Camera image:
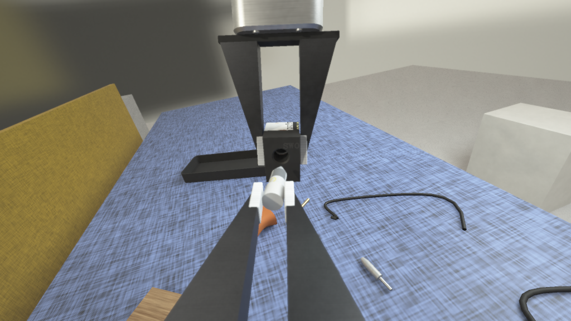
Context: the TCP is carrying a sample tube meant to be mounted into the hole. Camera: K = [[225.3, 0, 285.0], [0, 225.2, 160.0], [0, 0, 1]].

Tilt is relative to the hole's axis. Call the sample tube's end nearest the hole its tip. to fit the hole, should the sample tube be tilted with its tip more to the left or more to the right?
left

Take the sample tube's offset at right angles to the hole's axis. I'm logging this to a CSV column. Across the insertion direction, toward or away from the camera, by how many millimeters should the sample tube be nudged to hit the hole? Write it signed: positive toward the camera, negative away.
6
